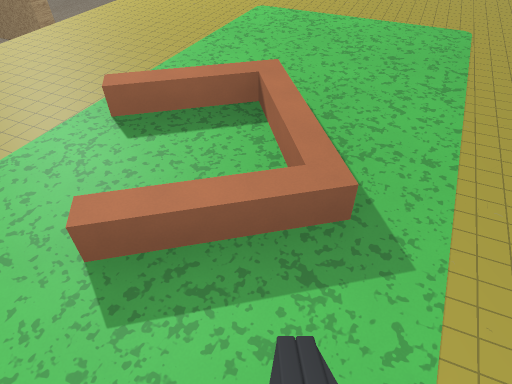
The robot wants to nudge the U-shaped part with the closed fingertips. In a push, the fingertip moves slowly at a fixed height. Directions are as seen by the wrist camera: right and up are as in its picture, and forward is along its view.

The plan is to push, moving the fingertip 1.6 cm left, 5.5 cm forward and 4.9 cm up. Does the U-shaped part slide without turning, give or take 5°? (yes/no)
yes

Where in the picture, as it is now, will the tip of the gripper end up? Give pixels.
(244, 179)

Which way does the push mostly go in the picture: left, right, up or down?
up

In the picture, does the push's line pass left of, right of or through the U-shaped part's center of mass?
Through it
